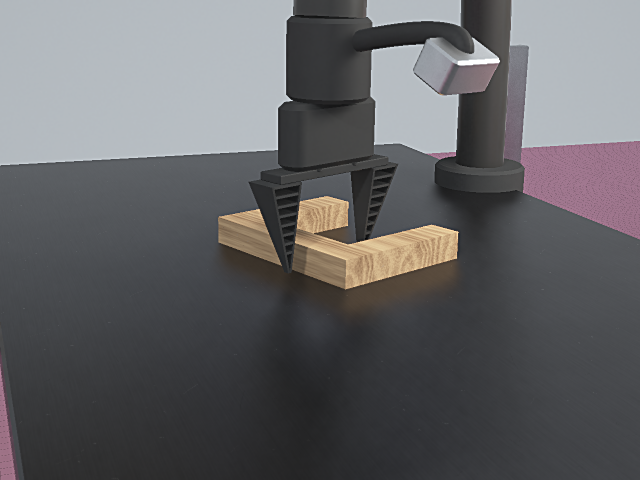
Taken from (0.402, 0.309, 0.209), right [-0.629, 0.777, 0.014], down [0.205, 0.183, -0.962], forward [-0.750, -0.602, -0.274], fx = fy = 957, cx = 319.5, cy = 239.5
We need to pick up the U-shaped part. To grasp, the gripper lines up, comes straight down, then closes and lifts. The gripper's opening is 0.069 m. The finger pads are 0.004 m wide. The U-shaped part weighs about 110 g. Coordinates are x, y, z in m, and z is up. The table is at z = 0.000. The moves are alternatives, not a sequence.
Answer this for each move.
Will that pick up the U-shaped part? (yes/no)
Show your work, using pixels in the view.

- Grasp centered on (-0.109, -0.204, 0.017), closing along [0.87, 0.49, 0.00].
Open fingertips: (206, 234) and (229, 212)
Their height above the table: 0.017 m
Way in: clear.
The fingers overlap it by 0.004 m from their tips.
They meet a corner or a slope.
That's too steep for friction to hold.
Answer: no

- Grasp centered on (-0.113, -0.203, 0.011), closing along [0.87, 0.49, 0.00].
Open fingertips: (211, 240) and (234, 217)
Their height above the table: 0.011 m
Way in: clear.
The fingers overlap it by 0.009 m from their tips.
They meet a corner or a slope.
That's too steep for friction to hold.
Answer: no

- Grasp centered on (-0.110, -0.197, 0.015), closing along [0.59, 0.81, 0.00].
Open fingertips: (217, 214) and (232, 237)
Their height above the table: 0.015 m
Way in: clear.
The fingers overlap it by 0.005 m from their tips.
They meet a corner or a slope.
That's too steep for friction to hold.
Answer: no
